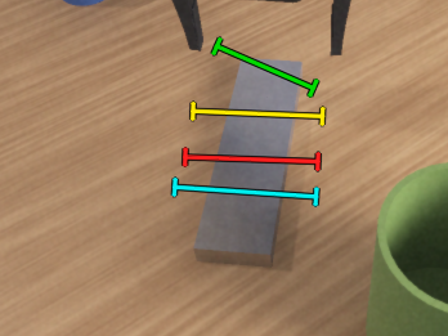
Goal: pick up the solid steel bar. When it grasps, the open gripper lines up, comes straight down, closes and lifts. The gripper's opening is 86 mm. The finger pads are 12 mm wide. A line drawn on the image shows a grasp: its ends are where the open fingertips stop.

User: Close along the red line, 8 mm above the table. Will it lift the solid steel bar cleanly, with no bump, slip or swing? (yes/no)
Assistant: yes
